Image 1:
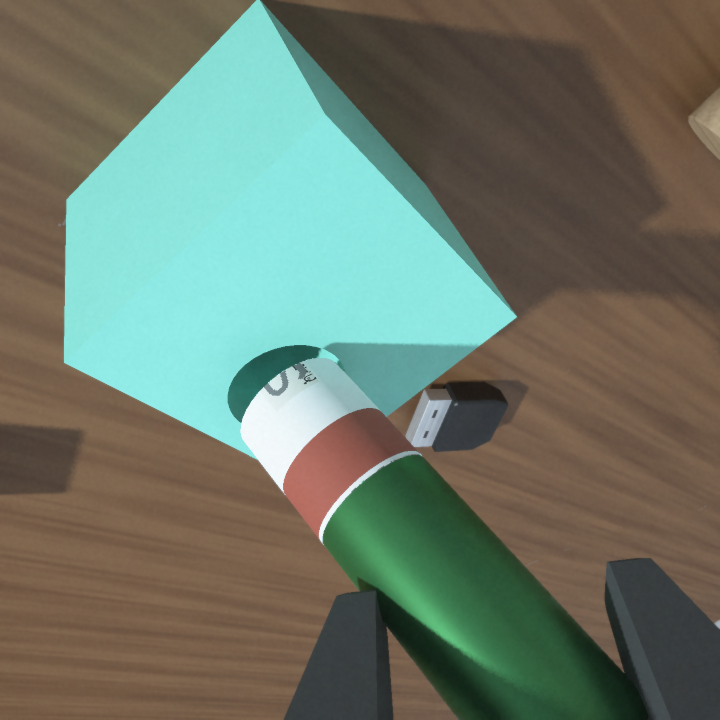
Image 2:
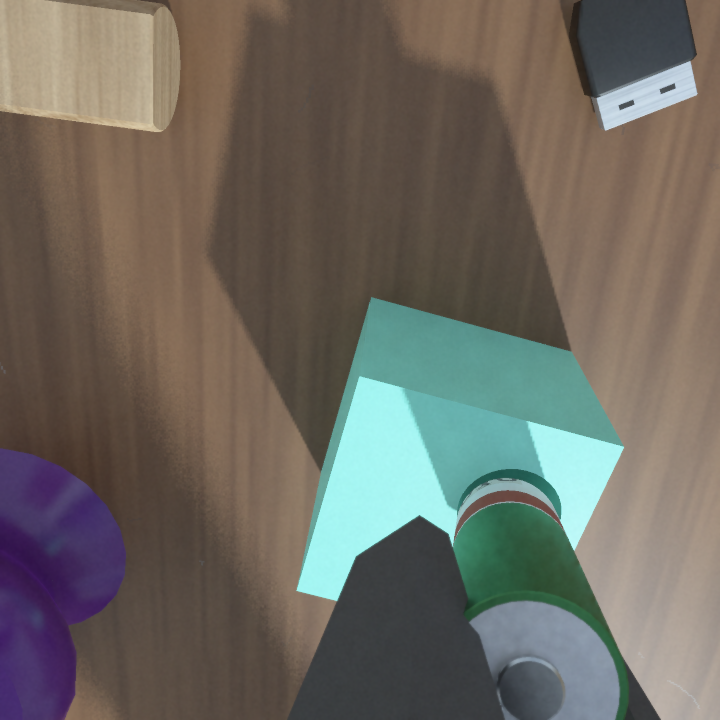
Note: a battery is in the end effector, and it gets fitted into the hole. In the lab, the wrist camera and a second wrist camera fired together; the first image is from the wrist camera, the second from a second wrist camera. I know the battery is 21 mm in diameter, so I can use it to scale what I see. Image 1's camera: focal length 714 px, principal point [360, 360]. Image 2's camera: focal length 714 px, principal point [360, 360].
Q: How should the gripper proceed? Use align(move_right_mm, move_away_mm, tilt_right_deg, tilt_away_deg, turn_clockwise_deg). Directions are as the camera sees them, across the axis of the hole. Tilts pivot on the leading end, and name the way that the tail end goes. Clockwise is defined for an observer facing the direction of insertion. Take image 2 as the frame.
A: align(1.0, -0.7, 1, 23, 0)
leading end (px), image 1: [291, 402]
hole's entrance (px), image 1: [288, 391]
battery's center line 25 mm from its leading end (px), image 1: [379, 507]
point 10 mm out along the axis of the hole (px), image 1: [300, 431]
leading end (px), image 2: [507, 528]
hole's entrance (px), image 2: [508, 513]
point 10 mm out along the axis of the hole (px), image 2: [515, 543]
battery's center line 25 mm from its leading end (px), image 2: [512, 564]
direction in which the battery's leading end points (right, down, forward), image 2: [0.17, -0.02, 0.99]
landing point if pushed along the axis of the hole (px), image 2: [504, 516]
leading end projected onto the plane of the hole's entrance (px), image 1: [286, 386]

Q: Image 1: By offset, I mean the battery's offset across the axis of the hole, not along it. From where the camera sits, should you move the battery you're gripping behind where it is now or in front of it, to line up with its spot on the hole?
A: Behind

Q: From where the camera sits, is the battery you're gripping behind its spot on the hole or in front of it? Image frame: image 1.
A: In front

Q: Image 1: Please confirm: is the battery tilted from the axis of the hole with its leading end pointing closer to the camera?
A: yes

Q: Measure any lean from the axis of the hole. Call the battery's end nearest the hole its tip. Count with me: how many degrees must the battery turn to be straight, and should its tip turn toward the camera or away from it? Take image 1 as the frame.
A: 11 degrees, away from the camera.
